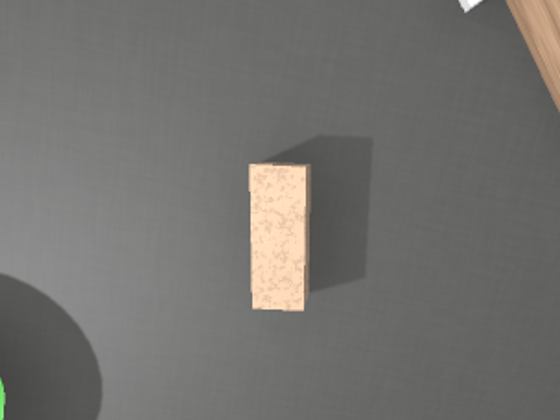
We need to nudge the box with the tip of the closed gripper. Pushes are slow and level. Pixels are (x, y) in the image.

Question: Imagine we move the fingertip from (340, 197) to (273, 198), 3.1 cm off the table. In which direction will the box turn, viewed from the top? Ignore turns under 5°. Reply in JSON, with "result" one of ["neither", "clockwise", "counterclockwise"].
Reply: {"result": "counterclockwise"}
